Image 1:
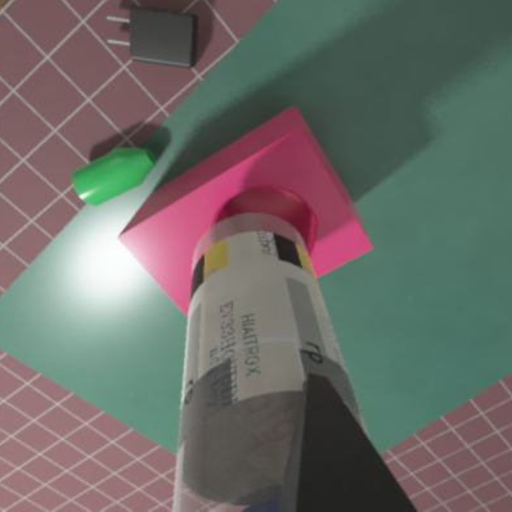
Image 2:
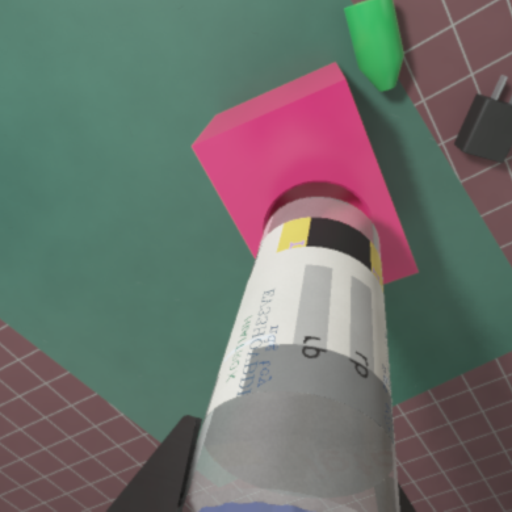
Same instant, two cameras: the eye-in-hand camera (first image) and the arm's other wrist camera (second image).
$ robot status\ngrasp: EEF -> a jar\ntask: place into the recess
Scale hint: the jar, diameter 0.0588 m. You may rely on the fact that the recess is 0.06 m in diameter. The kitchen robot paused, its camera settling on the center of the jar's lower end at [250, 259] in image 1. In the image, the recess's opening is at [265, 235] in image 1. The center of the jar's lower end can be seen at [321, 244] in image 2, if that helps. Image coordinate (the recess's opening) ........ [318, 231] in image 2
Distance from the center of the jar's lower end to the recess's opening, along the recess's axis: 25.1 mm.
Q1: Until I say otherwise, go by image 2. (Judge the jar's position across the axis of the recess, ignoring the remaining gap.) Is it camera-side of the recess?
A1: Yes.
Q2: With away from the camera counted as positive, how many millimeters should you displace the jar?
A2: 7.1 mm
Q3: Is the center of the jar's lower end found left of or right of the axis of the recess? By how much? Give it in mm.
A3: right, 1.0 mm
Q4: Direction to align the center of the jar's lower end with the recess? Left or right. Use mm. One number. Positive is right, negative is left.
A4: -1.0
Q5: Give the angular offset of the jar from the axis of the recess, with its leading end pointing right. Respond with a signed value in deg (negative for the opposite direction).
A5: 7
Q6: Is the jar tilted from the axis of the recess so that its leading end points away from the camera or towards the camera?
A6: towards
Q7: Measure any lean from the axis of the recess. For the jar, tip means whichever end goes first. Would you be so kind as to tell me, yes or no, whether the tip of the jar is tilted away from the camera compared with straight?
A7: No
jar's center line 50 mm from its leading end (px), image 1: [259, 330]
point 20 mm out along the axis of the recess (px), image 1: [264, 253]
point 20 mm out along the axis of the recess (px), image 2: [319, 250]
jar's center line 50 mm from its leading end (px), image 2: [312, 319]
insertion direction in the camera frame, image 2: [0.00, -0.42, 0.91]
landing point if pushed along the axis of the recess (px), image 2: [319, 220]
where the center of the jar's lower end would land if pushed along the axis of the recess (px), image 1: [253, 236]
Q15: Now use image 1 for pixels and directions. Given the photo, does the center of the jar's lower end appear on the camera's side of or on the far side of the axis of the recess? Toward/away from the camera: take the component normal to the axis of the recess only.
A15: far side
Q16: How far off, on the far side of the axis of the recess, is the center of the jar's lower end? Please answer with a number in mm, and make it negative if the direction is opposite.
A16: 1.4
